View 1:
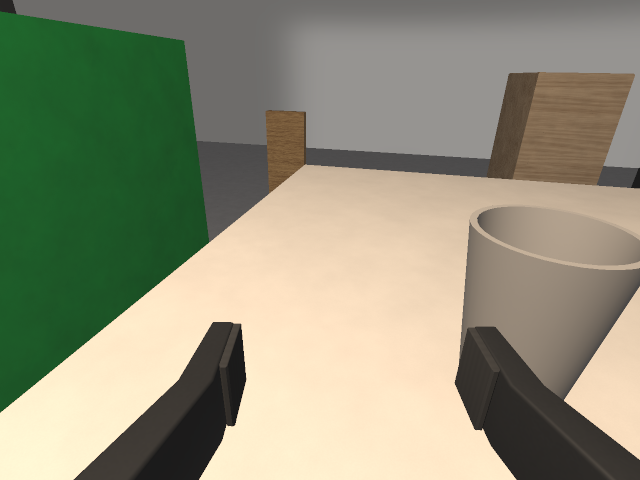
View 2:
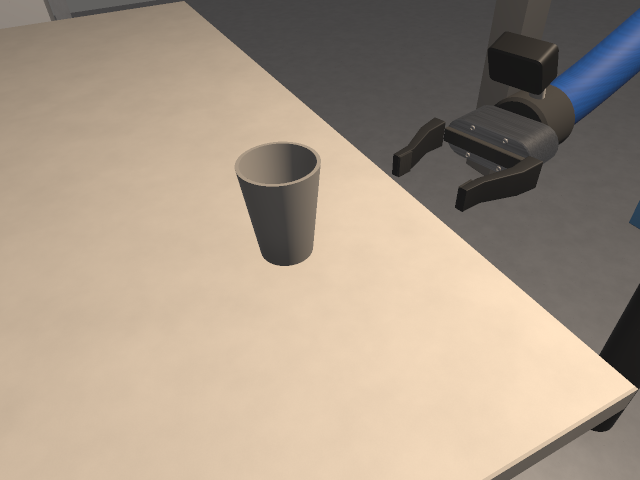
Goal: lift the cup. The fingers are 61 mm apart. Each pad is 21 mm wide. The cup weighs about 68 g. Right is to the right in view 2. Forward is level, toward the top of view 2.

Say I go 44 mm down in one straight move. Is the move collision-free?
Yes
